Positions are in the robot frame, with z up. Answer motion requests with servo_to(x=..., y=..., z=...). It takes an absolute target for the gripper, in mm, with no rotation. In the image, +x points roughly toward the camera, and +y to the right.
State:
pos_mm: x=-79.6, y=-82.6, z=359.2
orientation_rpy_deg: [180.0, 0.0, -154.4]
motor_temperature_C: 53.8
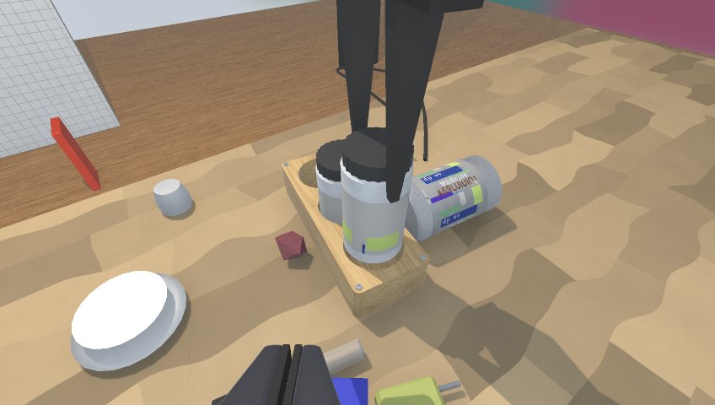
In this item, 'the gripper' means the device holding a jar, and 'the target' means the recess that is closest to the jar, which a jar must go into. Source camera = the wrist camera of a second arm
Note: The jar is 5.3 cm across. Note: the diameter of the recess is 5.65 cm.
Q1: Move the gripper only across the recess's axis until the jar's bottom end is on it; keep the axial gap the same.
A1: servo_to(x=-78.8, y=-81.5, z=359.2)
